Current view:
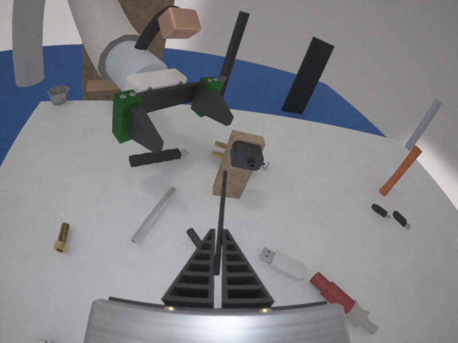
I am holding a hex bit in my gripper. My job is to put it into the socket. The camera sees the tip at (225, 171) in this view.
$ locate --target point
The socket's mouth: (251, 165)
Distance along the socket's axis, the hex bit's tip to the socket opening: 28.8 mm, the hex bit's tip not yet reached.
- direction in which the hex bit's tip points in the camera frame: [0.04, -0.64, 0.76]
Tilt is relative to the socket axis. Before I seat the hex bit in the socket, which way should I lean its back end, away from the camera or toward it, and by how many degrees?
Away from the camera, by 3 degrees.
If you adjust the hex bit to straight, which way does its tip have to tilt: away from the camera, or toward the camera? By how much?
Toward the camera, 3 degrees
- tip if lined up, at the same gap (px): (255, 190)
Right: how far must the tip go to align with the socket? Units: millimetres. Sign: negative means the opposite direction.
20.7
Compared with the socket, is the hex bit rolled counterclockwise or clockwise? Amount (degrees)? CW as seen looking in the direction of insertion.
Unclear from this view: somewhere between 66 degrees clockwise and 19 degrees counterclockwise. I'd look again from closer, or from another side.
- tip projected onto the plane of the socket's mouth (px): (224, 147)
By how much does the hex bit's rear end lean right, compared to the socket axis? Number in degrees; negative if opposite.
-4
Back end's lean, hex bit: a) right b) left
b
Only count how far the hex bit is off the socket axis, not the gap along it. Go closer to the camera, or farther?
Farther.
